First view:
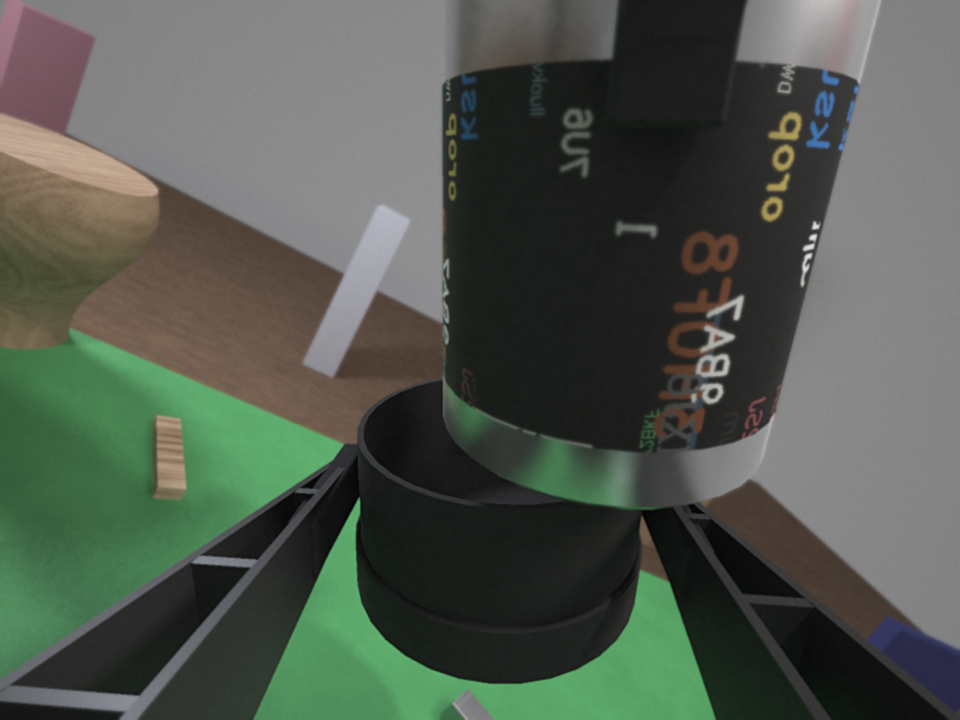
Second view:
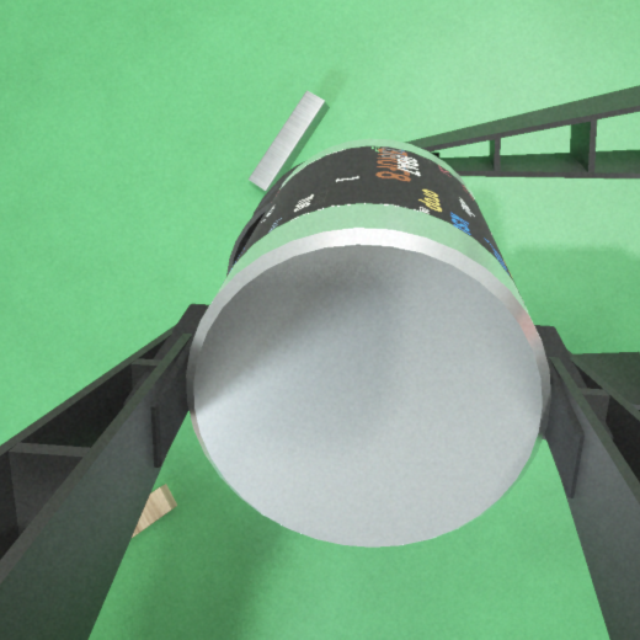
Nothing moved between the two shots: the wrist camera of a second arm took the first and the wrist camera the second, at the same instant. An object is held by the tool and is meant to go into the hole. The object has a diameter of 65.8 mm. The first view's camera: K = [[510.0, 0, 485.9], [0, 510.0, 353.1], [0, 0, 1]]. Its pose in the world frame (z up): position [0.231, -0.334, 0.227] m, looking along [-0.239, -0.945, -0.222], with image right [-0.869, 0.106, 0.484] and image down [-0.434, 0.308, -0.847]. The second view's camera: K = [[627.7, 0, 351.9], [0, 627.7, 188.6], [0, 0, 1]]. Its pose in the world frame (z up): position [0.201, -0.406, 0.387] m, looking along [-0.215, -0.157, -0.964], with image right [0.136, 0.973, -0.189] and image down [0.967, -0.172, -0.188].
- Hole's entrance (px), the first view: [503, 424]
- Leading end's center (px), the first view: [593, 419]
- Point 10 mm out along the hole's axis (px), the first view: [505, 387]
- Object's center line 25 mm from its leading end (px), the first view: [606, 308]
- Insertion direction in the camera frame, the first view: [-0.04, 0.95, 0.31]
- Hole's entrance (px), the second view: [334, 291]
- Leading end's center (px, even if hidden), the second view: [374, 245]
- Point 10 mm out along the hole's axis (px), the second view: [329, 305]
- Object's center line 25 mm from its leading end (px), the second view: [372, 279]
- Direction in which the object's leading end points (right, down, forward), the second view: [0.05, -0.27, 0.96]
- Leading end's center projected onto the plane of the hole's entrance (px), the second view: [376, 234]
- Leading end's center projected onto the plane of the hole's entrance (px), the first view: [589, 457]

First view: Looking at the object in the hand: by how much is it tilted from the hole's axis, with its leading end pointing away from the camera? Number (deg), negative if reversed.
3

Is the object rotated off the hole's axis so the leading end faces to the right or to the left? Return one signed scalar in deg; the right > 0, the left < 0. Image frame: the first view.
0

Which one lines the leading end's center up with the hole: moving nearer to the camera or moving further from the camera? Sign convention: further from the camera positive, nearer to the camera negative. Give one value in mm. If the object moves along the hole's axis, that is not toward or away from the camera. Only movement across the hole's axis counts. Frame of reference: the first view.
12.7

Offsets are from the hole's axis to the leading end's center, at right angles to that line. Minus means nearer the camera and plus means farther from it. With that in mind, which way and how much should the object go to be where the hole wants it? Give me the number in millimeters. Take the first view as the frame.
+12.7 mm
